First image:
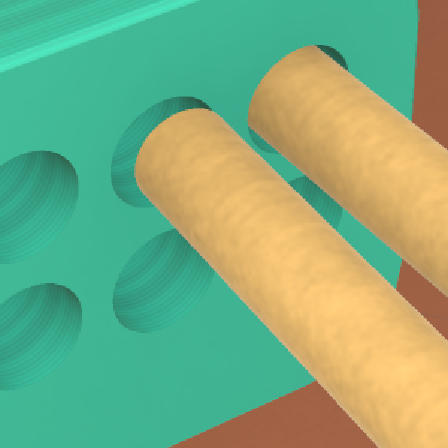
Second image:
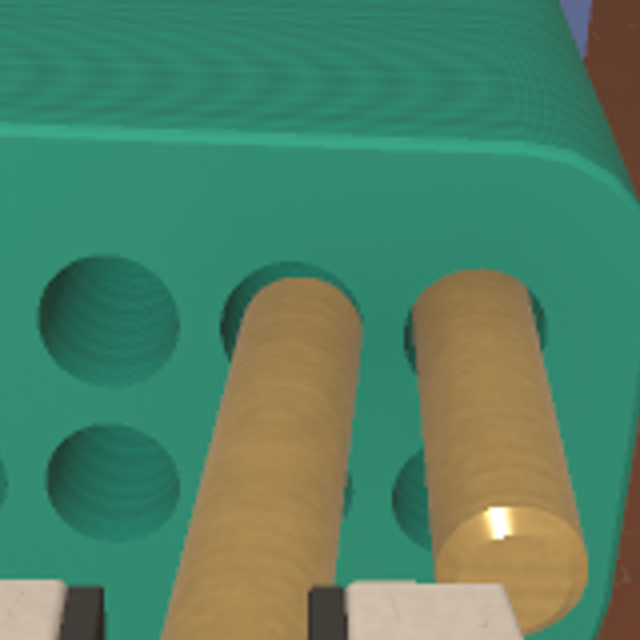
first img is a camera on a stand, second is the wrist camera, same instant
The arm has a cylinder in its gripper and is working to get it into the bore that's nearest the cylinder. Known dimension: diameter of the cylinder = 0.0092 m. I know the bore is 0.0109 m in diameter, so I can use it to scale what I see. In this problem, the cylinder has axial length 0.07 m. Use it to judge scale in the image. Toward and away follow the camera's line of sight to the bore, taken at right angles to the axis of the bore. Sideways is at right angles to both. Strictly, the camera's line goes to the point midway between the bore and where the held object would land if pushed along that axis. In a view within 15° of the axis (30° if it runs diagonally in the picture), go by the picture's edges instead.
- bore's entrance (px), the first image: [164, 152]
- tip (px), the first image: [175, 148]
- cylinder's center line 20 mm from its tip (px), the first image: [301, 278]
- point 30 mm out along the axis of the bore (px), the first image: [379, 348]
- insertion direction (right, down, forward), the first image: [-0.51, -0.47, 0.73]
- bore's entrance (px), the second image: [291, 329]
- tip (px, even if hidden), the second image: [302, 327]
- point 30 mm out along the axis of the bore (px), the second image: [280, 528]
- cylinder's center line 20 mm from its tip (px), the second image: [280, 450]
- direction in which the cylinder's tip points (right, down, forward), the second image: [0.10, -0.55, 0.83]
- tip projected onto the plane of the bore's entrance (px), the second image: [302, 326]
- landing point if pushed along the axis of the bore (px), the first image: [172, 146]

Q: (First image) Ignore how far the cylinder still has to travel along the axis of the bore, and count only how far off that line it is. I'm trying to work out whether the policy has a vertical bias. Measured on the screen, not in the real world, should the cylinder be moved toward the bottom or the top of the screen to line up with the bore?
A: Bottom

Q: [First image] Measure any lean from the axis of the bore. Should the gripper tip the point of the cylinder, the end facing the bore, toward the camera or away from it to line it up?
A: Toward the camera

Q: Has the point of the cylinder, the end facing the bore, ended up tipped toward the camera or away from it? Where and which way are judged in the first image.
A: Away from it

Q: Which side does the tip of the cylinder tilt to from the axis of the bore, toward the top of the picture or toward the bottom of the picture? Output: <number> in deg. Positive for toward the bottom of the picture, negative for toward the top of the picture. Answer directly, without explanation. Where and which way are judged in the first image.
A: -3

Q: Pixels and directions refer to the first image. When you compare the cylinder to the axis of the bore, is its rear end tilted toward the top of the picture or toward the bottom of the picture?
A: down

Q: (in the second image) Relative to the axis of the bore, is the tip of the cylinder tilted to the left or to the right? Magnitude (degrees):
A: 3° right

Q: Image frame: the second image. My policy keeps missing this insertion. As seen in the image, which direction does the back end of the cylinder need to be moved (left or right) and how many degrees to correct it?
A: Right, 3 degrees

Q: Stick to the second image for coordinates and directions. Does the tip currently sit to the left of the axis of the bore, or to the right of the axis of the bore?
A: right

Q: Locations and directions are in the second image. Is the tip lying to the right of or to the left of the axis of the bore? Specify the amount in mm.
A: 0.8 mm right
